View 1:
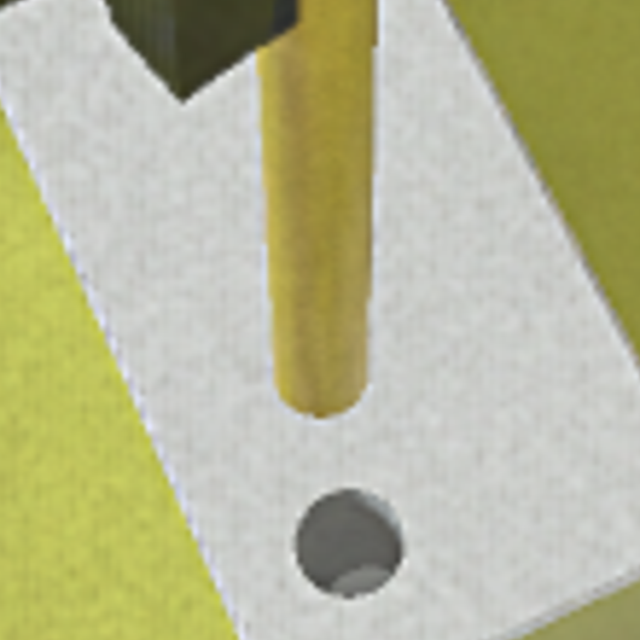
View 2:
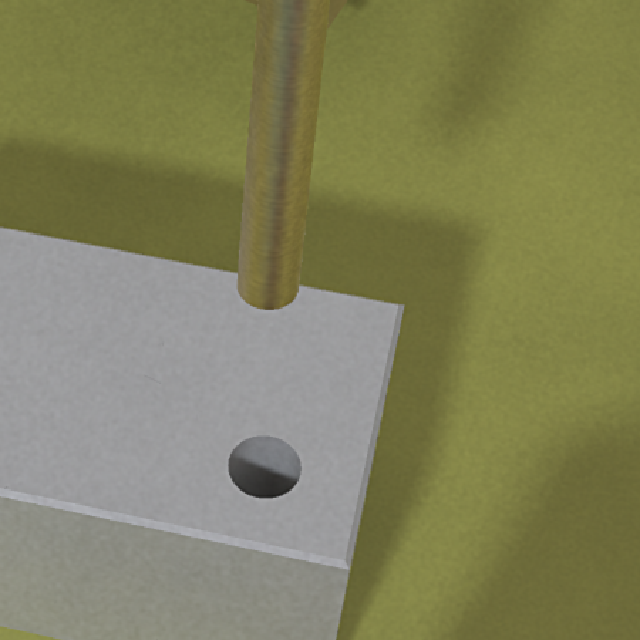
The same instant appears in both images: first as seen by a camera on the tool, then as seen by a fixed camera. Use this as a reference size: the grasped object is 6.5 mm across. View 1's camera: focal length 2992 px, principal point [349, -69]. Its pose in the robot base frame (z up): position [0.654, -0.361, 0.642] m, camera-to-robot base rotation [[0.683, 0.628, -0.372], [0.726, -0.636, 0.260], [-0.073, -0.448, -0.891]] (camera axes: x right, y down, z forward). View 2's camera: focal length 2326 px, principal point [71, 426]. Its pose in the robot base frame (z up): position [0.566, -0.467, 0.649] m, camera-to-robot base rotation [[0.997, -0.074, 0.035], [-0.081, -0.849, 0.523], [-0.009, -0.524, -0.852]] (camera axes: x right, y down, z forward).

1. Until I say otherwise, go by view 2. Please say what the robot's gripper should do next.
Swing the grasped object's top 5° to the near side, pivoting on its tip. Move the grasped object 1.9 mm right and 1.8 mm to the near side. Then guide it straight in.
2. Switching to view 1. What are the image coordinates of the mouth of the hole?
[349, 543]
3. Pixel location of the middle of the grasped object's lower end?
[321, 372]
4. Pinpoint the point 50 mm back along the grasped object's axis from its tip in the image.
[316, 21]
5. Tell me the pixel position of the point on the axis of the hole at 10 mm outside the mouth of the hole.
[339, 507]
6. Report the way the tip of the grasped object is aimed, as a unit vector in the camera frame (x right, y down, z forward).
[0.00, 0.50, 0.87]
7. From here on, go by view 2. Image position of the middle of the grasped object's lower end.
[267, 286]
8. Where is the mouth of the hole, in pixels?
[264, 466]
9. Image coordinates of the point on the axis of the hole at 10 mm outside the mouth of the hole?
[270, 422]
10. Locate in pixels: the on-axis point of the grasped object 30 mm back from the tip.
[286, 79]
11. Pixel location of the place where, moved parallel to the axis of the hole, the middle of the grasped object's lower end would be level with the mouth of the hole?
[249, 452]
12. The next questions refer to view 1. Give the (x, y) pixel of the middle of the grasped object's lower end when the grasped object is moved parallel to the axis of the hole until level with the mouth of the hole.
[356, 510]
